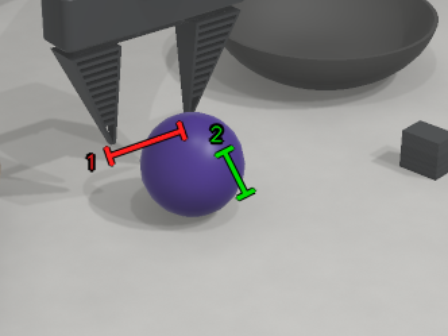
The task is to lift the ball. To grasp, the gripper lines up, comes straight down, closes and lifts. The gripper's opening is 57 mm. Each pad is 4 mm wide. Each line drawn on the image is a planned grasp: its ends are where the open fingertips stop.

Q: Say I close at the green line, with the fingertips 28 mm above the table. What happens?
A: A finger hits the ball on the way in.
